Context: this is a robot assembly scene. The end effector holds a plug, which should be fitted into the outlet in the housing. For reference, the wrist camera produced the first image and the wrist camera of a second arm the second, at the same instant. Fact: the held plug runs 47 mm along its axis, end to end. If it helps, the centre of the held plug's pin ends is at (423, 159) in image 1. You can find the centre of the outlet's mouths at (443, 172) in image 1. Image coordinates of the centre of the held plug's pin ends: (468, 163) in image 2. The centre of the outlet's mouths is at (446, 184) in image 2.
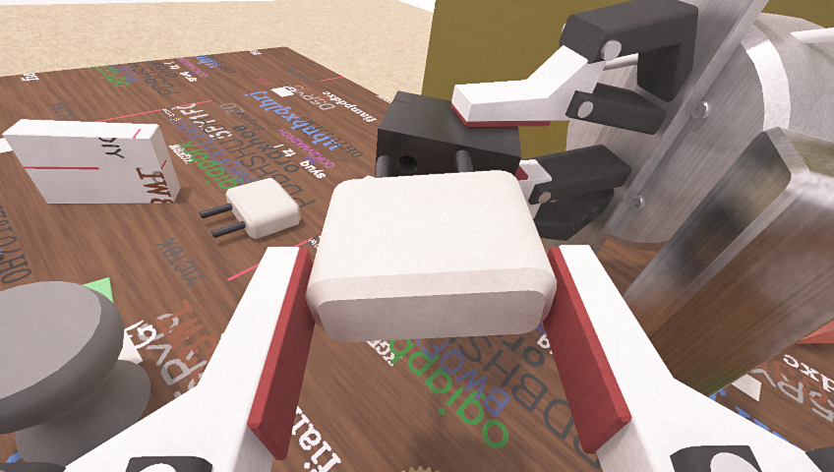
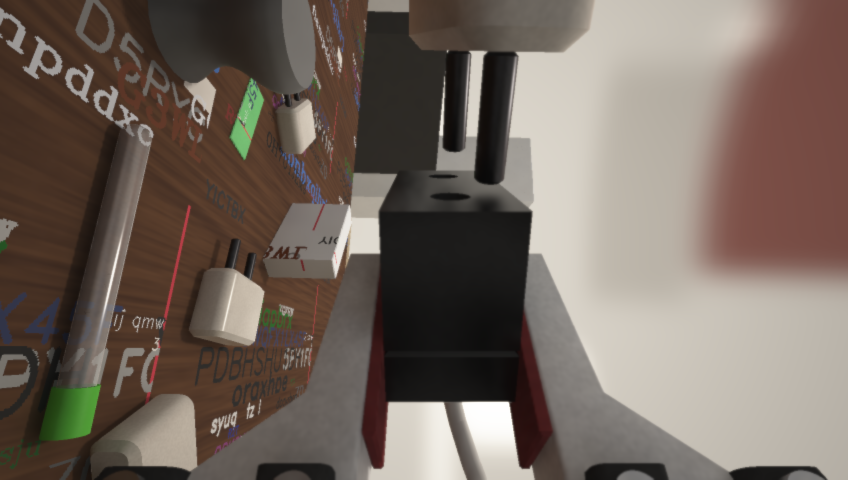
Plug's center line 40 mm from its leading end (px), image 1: (429, 282)
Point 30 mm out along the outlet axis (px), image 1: (428, 251)
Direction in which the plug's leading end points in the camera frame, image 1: [-0.01, -0.67, 0.74]
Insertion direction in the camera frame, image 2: [0.00, 0.95, 0.30]
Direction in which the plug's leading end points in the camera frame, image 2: [-0.01, 0.89, 0.46]
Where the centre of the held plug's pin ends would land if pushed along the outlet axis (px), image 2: (468, 179)
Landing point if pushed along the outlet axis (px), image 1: (424, 154)
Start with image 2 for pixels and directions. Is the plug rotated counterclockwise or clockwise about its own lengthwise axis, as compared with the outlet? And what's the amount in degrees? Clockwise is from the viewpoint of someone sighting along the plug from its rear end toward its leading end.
Counterclockwise, 12°
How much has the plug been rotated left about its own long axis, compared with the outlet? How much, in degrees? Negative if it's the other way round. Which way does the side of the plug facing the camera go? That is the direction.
-12
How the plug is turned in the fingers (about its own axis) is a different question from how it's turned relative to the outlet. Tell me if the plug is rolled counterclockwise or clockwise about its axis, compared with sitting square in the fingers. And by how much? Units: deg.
Counterclockwise, 5°
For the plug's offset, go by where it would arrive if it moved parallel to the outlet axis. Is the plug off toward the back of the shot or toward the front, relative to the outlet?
Toward the back
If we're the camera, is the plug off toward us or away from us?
away from us
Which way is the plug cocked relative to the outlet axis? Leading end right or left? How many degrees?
Left, 2°
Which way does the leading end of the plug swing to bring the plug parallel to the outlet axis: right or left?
Right
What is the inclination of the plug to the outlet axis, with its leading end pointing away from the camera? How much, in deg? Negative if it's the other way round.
9
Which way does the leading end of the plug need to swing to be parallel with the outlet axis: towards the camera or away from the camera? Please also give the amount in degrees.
Towards, 9°
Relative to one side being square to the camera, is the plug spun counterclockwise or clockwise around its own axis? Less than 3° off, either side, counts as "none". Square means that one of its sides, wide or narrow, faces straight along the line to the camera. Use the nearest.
Counterclockwise
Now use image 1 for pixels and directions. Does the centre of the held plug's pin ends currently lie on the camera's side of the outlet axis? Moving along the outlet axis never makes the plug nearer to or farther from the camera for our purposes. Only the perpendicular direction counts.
Yes
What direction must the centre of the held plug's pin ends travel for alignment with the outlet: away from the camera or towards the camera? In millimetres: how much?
Away, 3.9 mm
